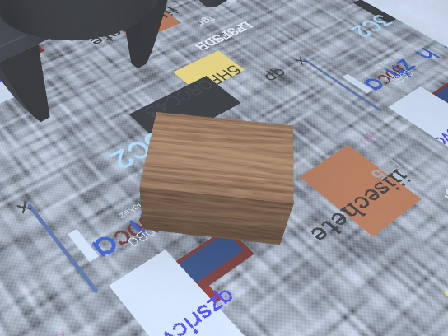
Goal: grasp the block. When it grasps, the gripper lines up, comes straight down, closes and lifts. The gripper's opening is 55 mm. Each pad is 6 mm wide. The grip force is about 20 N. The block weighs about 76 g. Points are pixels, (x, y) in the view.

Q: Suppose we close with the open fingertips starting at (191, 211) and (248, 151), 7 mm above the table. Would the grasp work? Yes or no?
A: No
